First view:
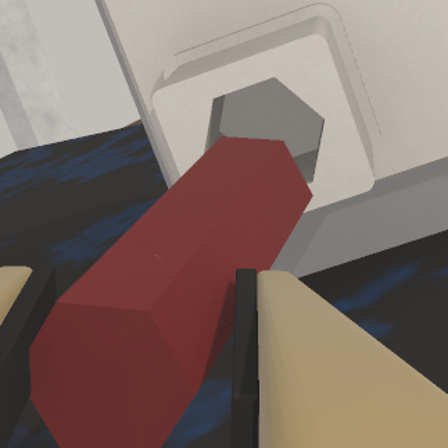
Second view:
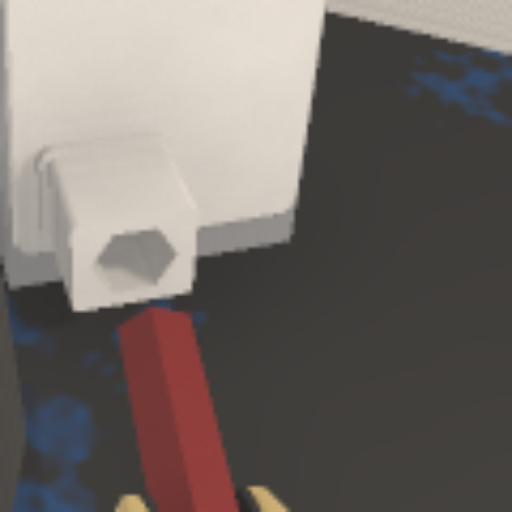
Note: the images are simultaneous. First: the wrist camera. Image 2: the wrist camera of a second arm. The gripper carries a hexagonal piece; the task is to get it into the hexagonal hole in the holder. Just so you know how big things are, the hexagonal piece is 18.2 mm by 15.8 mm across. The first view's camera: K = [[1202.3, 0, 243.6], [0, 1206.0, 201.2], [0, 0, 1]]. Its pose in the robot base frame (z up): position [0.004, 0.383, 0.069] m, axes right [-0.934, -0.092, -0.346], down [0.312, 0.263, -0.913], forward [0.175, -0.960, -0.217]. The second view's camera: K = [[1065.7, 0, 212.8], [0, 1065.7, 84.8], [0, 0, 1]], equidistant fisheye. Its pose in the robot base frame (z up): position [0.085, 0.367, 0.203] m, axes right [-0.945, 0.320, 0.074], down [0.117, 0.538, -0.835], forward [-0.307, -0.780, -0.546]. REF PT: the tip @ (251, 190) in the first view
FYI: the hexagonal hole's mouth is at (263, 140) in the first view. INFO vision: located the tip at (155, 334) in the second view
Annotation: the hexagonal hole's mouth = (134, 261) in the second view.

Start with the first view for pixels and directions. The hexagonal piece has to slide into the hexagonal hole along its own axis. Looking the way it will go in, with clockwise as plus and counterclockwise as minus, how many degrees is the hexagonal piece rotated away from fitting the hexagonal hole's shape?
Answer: +21°
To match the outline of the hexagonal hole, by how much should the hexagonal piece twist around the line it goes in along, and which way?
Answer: Anticlockwise, 21°.
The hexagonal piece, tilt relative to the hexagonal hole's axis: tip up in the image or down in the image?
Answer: Up
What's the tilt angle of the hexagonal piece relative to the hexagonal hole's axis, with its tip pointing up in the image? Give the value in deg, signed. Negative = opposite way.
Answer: 2
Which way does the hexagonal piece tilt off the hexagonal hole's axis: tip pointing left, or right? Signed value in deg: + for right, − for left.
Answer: 8
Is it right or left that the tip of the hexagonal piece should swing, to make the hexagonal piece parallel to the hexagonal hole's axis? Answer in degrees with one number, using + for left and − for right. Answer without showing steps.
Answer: 8
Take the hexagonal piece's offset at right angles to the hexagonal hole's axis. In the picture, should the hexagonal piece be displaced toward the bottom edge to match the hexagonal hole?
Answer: No
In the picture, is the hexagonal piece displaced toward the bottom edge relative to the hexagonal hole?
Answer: Yes
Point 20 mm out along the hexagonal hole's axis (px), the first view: (253, 169)
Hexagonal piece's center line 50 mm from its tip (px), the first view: (149, 323)
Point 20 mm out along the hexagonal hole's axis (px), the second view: (159, 321)
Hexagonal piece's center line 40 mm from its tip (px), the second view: (187, 480)
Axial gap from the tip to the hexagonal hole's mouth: 21 mm
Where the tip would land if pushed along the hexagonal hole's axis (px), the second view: (129, 270)
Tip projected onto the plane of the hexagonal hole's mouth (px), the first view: (262, 157)
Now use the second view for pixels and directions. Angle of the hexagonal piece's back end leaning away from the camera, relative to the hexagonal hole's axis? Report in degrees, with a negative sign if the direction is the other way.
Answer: -3
